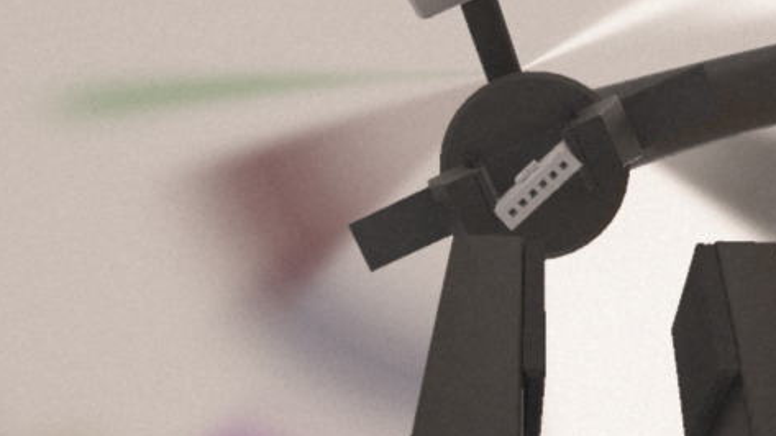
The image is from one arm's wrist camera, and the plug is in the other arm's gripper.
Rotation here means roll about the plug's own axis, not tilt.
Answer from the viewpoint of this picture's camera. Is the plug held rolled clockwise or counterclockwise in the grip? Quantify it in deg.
counterclockwise, 18.6 degrees
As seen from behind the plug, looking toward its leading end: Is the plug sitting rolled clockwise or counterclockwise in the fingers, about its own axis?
clockwise
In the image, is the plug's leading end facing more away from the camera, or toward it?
toward
